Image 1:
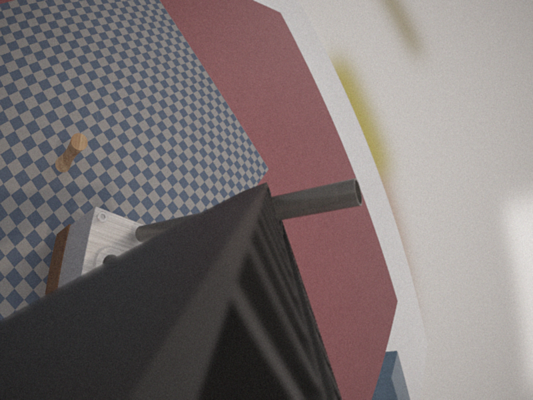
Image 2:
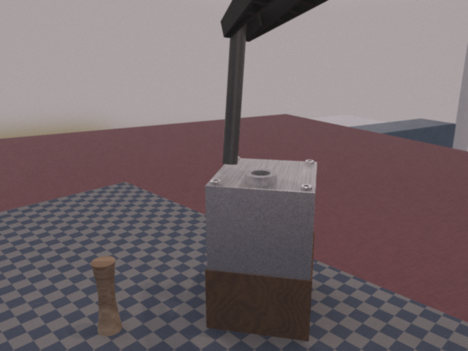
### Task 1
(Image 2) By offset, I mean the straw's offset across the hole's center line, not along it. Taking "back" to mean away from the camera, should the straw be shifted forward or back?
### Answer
forward
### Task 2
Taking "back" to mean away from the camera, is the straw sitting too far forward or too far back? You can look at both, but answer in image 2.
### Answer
too far back
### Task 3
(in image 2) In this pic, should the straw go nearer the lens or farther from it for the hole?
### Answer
Nearer
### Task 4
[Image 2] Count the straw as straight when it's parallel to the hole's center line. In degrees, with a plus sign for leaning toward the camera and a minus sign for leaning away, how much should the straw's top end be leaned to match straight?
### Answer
+6°
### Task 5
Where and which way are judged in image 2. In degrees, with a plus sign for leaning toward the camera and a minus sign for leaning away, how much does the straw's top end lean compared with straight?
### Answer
-6°
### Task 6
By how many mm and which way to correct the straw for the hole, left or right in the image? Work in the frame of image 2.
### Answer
20.6 mm right
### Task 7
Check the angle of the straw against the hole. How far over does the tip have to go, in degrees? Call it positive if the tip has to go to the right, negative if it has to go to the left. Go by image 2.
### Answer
+4°
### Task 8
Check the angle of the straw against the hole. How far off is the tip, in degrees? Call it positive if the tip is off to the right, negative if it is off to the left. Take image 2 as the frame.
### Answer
-4°
